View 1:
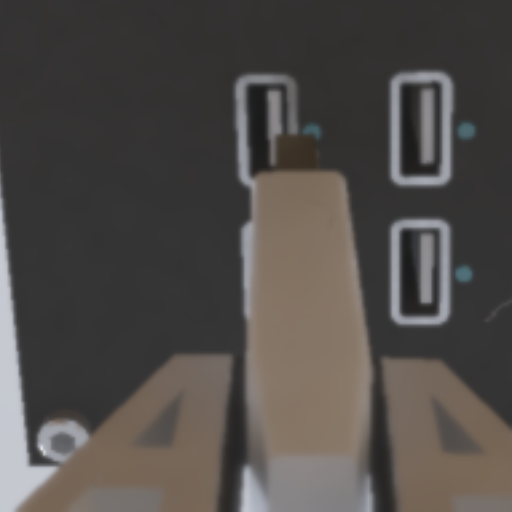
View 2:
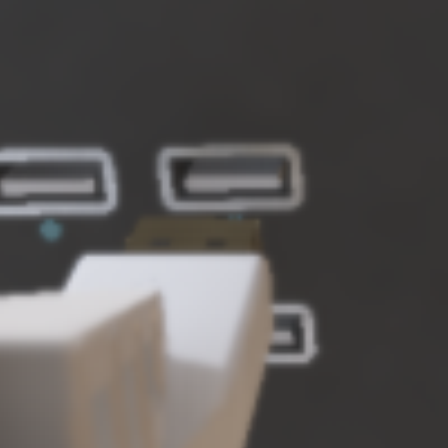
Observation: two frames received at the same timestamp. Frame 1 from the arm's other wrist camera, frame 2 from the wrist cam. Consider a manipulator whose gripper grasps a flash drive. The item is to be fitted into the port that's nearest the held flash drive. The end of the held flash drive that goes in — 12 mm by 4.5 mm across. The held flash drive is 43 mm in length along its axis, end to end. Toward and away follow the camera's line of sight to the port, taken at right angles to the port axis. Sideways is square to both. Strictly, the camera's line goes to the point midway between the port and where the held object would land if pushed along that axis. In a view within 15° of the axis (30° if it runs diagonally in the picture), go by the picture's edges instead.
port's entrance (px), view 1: (267, 131)
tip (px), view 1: (295, 181)
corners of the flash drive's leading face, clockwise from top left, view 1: (274, 132), (315, 132), (315, 228), (275, 228)
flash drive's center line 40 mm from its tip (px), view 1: (310, 492)
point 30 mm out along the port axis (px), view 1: (253, 298)
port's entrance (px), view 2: (230, 178)
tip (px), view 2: (201, 237)
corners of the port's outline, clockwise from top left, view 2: (167, 156), (289, 154), (293, 198), (172, 201)
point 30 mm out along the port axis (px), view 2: (177, 310)
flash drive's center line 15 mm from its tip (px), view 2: (172, 311)
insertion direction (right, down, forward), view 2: [0.00, -0.40, 0.91]
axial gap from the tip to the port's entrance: 7.3 mm
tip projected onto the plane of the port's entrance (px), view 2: (212, 208)
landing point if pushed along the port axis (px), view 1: (296, 147)

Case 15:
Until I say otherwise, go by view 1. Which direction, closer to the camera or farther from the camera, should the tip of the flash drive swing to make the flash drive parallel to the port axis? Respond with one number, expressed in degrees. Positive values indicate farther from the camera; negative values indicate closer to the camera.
0

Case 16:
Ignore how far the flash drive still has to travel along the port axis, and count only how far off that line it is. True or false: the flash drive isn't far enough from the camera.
False

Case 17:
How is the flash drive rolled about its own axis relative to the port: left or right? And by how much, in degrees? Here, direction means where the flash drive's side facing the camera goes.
right, 1°

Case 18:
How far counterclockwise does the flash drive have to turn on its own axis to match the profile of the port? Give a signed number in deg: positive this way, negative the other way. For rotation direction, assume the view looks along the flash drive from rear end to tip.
1

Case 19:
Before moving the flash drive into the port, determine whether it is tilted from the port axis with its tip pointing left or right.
left

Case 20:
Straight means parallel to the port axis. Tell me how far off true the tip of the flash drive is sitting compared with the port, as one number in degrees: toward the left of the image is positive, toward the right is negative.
2°

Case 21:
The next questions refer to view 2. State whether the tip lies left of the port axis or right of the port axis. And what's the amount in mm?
left, 0.5 mm
